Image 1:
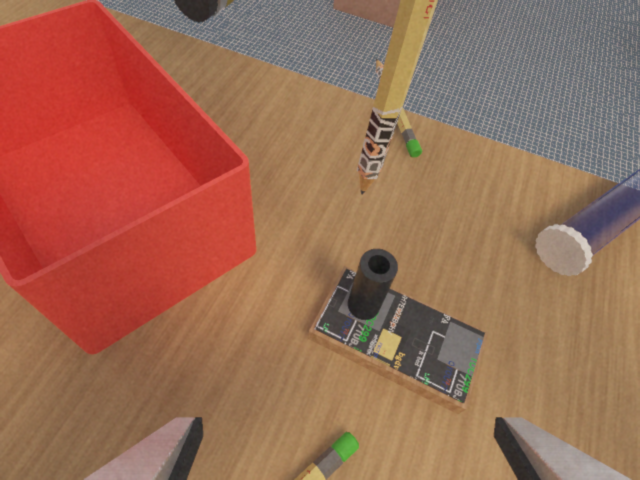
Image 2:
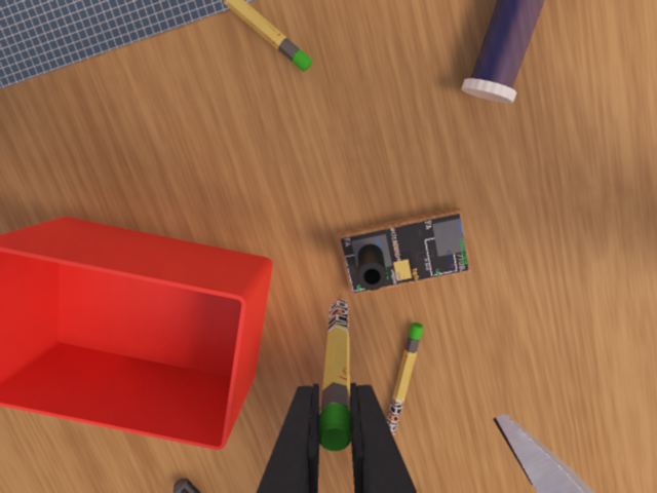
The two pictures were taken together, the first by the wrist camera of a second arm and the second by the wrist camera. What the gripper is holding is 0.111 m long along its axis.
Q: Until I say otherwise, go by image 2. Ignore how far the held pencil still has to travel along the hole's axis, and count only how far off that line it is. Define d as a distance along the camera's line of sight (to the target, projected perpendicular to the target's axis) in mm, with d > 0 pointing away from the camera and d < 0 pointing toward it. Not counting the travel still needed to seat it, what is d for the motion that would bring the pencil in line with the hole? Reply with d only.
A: 1.0

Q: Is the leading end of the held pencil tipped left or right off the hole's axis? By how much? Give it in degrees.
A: 2 degrees left
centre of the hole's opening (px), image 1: (379, 264)
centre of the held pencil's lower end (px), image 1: (362, 193)
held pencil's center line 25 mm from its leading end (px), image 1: (374, 151)
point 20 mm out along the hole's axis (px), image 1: (387, 241)
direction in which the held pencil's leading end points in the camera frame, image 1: [-0.10, 0.52, 0.85]
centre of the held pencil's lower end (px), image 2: (340, 296)
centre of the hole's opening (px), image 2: (372, 276)
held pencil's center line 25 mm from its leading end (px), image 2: (339, 315)
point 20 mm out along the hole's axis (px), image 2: (372, 288)
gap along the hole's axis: 36.0 mm
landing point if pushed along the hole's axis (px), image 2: (342, 274)
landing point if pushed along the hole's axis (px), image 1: (350, 241)
